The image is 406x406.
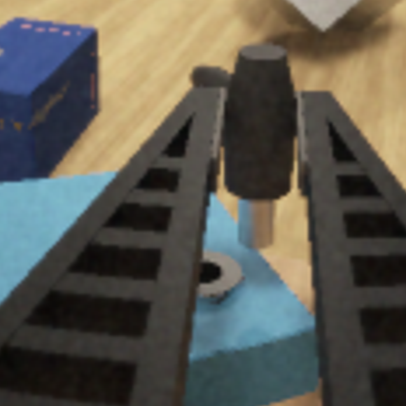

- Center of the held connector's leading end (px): (256, 243)
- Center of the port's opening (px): (202, 272)
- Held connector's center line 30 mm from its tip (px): (262, 67)
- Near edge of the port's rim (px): (201, 283)
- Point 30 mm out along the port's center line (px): (201, 105)
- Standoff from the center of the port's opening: 6.5 mm
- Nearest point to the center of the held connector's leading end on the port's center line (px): (202, 239)
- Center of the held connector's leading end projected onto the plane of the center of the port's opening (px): (255, 276)
